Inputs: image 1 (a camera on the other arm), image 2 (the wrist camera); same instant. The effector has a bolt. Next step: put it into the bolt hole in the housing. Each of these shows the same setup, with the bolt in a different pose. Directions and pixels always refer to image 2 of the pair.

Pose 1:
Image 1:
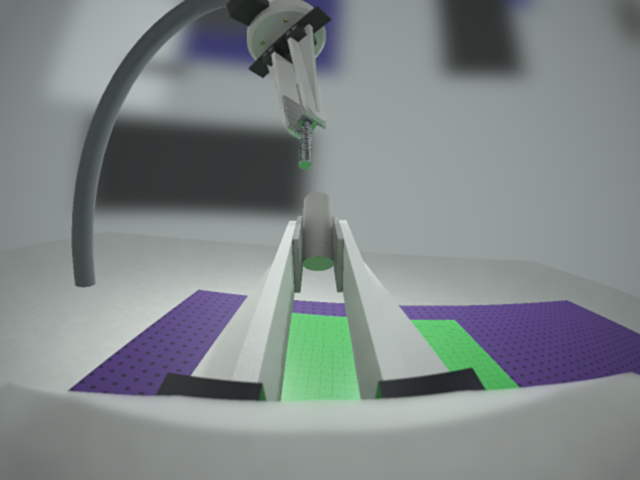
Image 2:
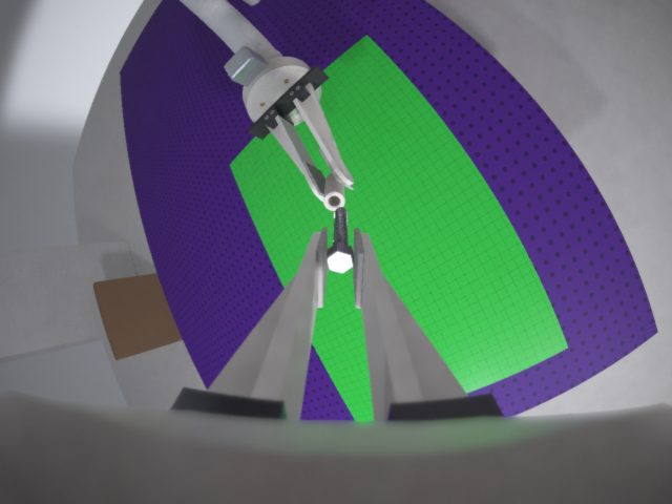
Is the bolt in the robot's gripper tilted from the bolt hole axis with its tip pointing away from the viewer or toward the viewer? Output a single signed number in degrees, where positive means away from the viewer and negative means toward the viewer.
0
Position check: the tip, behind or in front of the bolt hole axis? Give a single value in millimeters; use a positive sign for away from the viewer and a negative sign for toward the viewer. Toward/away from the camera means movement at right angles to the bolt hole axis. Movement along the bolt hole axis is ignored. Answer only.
-6.3

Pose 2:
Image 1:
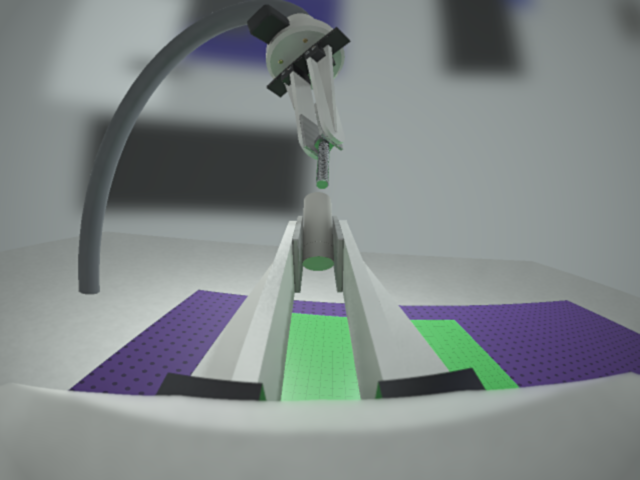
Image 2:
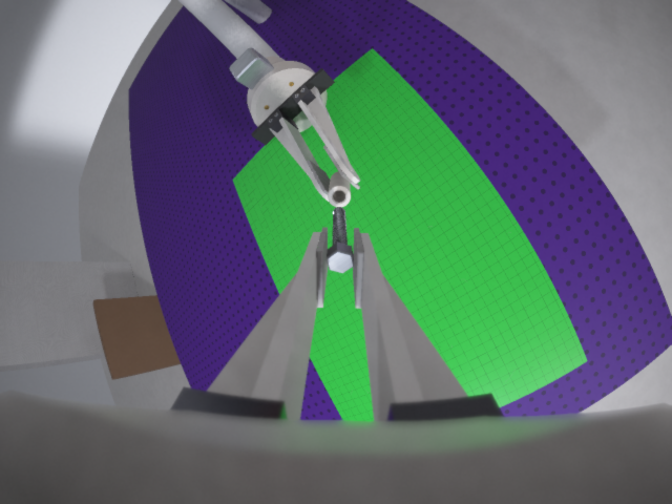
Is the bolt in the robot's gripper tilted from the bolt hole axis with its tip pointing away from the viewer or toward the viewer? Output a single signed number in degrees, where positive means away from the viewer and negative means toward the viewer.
-6
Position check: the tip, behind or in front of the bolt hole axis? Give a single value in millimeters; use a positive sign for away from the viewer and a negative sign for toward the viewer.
4.6

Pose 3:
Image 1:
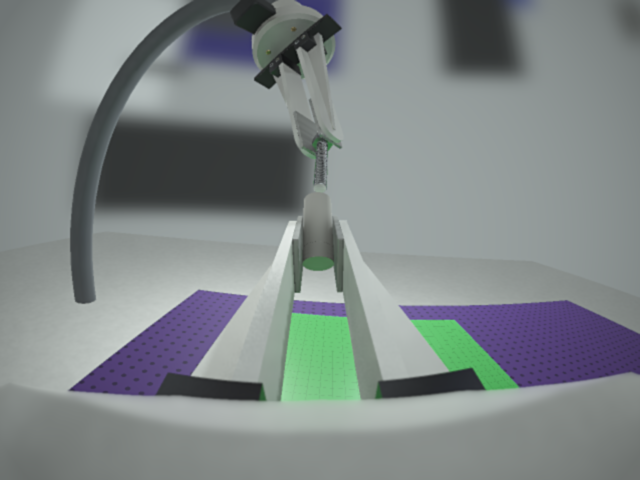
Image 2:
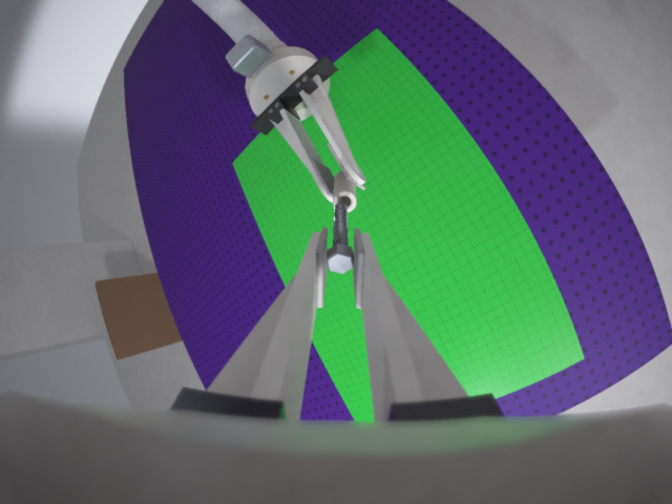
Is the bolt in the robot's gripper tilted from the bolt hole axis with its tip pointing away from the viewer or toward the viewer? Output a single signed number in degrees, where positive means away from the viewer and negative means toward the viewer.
-4
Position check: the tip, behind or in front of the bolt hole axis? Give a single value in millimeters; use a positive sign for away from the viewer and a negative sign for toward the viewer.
-0.2

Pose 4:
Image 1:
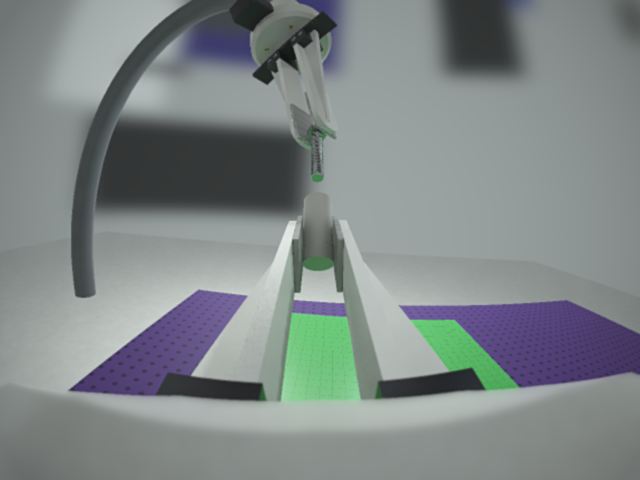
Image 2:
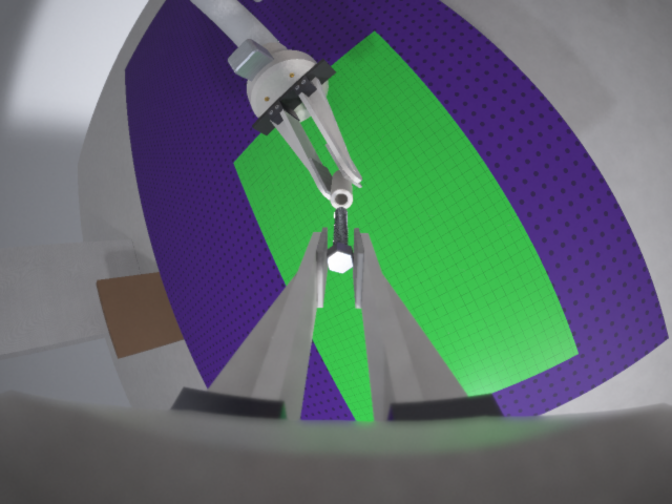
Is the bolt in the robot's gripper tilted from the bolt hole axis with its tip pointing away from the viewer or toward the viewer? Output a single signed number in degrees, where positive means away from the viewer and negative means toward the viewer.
0
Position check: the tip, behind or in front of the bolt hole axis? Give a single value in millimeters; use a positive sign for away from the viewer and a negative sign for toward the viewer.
0.0
